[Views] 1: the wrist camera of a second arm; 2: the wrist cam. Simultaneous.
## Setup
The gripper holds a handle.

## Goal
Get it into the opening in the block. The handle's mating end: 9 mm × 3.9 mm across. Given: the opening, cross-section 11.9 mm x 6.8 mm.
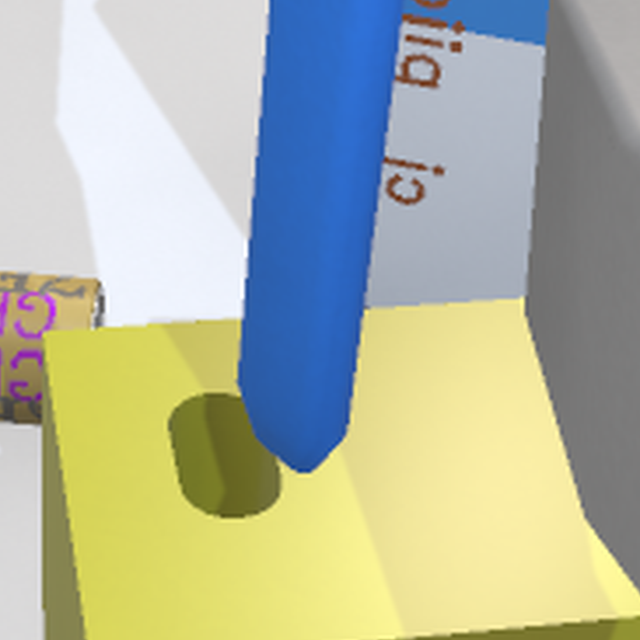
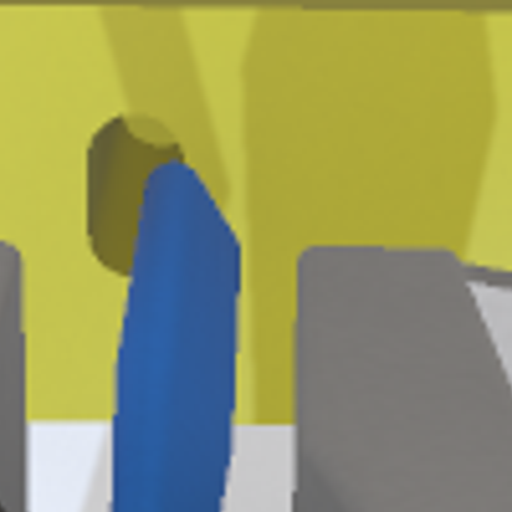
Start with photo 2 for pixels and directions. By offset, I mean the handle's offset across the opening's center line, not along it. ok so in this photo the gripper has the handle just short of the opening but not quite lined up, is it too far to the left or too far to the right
too far to the right
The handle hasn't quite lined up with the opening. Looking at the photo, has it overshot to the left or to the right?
It has overshot to the right.
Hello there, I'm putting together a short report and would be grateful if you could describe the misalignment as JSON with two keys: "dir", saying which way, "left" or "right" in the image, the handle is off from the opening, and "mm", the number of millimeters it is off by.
{"dir": "right", "mm": 4.2}
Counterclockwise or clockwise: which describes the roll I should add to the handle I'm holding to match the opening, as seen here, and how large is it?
Clockwise, 31°.
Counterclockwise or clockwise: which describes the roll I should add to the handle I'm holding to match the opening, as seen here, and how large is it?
Clockwise, 31°.
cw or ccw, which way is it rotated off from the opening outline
ccw
